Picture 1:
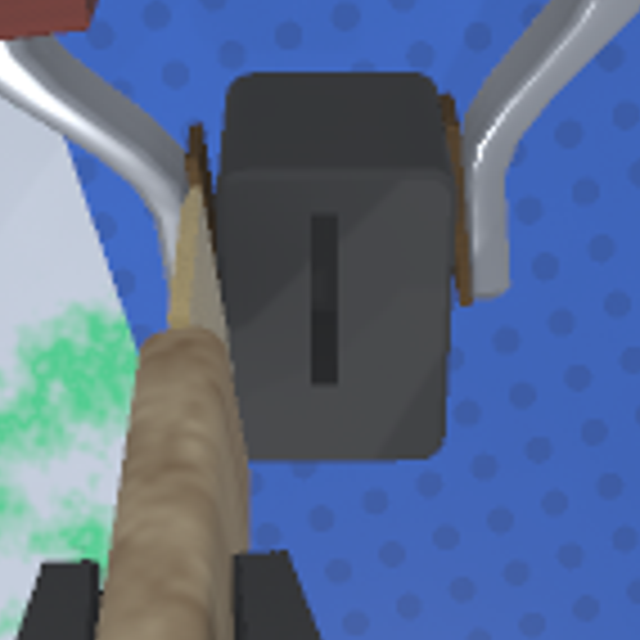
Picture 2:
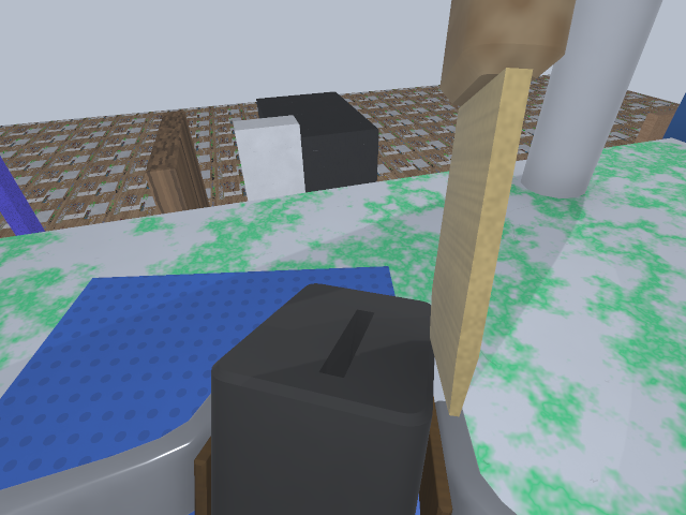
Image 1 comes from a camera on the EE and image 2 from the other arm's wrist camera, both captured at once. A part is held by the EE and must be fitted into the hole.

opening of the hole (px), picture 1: (324, 302)
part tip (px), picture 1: (209, 263)
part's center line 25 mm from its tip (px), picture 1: (201, 361)
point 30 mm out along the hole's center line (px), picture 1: (327, 424)
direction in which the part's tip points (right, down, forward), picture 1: [0.00, -0.57, 0.82]
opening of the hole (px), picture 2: (351, 337)
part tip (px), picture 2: (441, 368)
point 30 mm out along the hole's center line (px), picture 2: (371, 147)
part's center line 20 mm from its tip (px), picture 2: (464, 228)
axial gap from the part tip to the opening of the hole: 0.0008 m
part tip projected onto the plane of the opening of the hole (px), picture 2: (440, 374)
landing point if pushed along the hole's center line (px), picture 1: (210, 260)
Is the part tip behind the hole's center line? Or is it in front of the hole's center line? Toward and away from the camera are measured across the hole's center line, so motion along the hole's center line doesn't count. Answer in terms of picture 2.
in front
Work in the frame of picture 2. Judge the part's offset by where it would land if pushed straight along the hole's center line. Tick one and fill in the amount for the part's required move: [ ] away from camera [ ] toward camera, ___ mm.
Away from camera, 6.7 mm
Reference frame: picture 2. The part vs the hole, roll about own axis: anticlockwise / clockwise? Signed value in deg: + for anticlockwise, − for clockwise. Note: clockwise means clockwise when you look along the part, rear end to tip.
8
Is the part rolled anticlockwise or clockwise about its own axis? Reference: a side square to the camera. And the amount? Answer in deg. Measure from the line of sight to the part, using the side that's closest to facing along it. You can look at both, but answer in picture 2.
anticlockwise, 12°
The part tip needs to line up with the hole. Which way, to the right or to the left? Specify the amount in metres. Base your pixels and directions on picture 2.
left, 0.0139 m
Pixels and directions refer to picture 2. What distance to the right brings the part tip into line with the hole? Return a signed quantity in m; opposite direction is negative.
-0.0139
